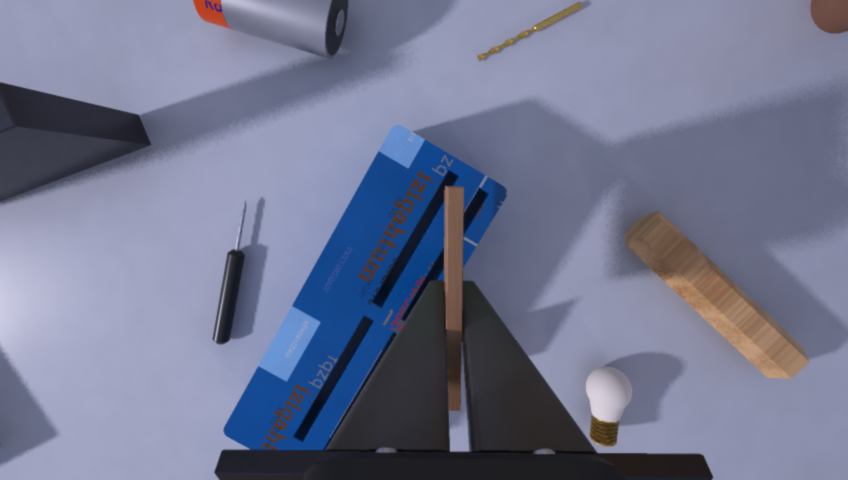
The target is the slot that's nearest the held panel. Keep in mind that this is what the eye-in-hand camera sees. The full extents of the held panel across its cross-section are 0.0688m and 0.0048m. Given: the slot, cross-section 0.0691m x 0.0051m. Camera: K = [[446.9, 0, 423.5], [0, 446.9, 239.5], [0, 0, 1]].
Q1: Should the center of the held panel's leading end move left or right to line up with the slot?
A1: Left
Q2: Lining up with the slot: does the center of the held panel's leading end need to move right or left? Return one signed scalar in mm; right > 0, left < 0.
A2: -1.7
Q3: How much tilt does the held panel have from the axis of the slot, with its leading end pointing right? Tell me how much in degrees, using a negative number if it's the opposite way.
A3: +1
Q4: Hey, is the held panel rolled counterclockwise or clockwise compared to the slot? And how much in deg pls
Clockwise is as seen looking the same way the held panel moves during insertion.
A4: 30 degrees counterclockwise
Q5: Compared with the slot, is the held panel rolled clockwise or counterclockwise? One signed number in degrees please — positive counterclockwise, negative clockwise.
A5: +30
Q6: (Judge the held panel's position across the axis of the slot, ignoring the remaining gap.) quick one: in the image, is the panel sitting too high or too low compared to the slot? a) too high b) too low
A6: b
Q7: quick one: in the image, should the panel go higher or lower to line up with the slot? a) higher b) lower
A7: a
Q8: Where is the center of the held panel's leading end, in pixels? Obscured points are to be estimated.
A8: [449, 267]
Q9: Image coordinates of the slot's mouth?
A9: [444, 257]
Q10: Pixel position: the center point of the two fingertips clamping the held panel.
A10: [451, 285]
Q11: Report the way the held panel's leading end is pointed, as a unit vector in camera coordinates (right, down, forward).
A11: [0.03, -0.13, 0.99]
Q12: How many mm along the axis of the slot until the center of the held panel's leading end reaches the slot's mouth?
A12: Hard to tell when looking along the axis: roughly 0 to 19 mm. A side view would settle it.
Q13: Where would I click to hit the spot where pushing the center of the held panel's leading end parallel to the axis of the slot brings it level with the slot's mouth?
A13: [448, 262]
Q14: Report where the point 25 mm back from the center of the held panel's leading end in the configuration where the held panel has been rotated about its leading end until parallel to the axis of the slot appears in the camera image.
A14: [452, 280]
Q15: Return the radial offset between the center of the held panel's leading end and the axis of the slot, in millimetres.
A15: 2.9
